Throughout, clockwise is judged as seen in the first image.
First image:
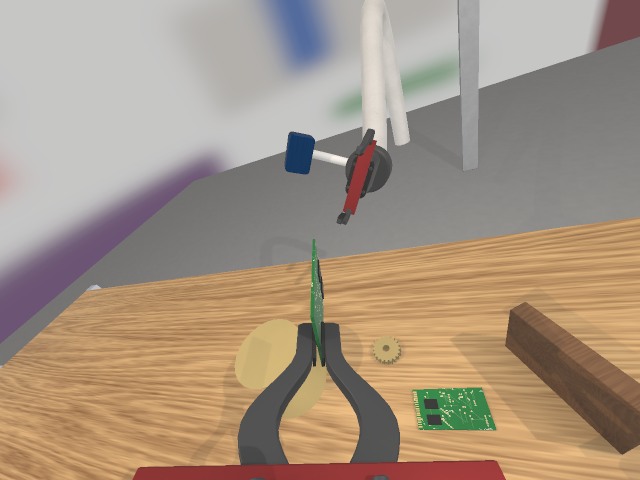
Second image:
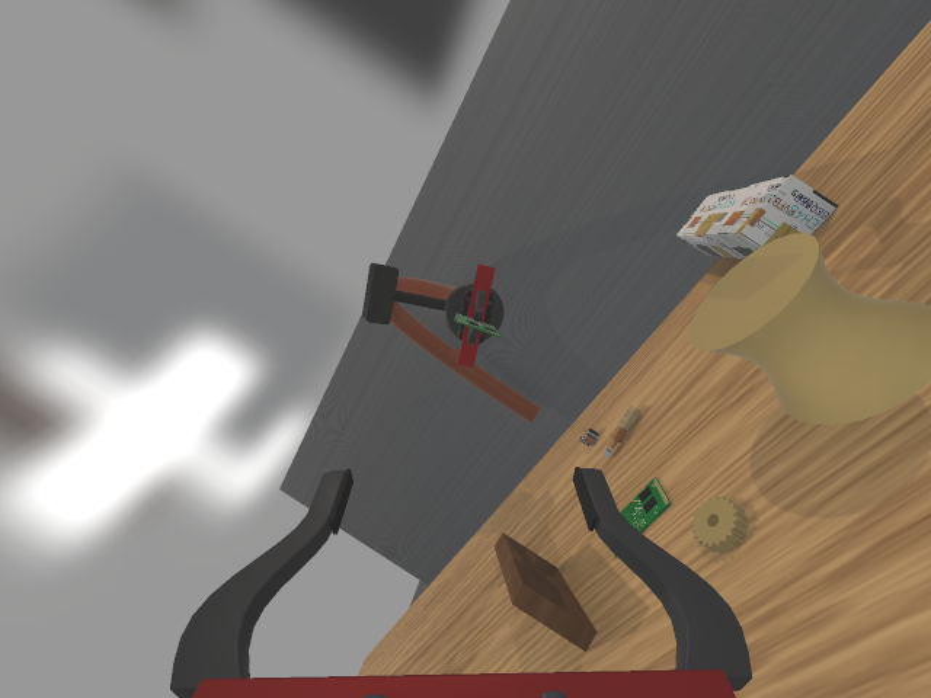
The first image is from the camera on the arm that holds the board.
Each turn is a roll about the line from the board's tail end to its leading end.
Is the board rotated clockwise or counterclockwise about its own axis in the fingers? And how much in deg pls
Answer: Counterclockwise, 8°
